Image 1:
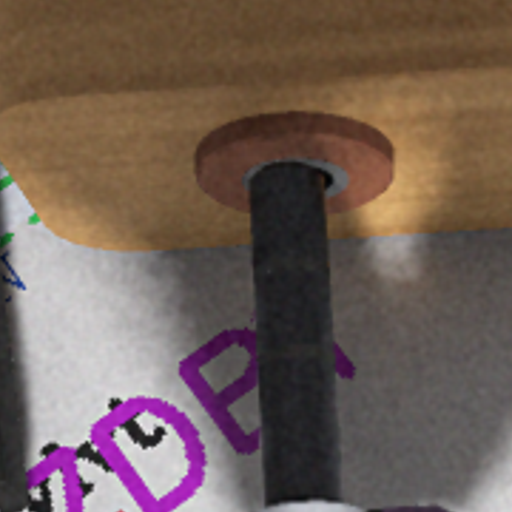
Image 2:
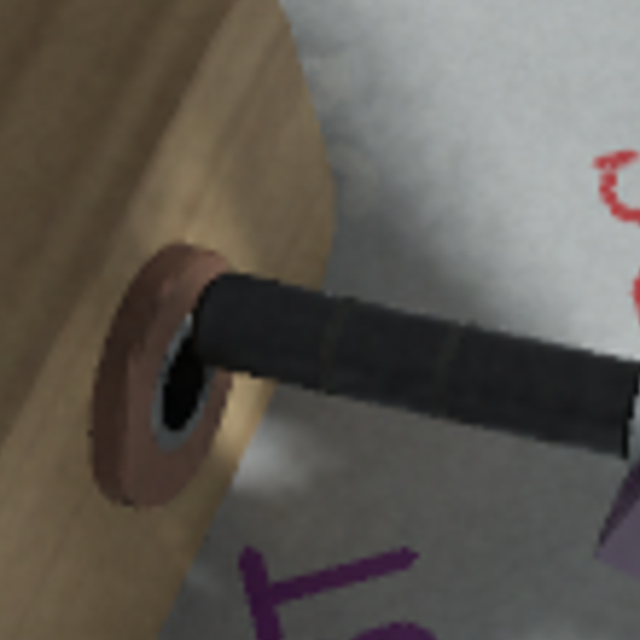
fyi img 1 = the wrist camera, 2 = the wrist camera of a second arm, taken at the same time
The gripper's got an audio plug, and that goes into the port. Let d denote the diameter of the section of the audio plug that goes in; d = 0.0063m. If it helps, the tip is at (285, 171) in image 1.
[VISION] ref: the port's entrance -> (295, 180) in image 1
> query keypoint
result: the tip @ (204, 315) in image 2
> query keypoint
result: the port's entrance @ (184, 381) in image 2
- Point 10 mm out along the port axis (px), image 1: (297, 285)
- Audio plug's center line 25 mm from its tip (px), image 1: (301, 458)
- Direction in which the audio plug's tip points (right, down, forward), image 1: [-0.07, -0.95, 0.29]
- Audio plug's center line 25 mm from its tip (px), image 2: (578, 398)
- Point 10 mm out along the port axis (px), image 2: (326, 418)
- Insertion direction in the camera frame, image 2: [-0.96, -0.24, 0.15]
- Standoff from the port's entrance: 0.0031 m
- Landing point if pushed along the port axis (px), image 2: (159, 304)
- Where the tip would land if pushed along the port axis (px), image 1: (285, 138)
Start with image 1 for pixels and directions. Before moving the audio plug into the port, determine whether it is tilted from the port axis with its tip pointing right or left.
Left
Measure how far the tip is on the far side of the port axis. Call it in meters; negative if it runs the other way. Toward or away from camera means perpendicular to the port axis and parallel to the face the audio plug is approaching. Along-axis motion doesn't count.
-0.0086
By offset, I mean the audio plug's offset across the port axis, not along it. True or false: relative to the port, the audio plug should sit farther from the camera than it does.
True
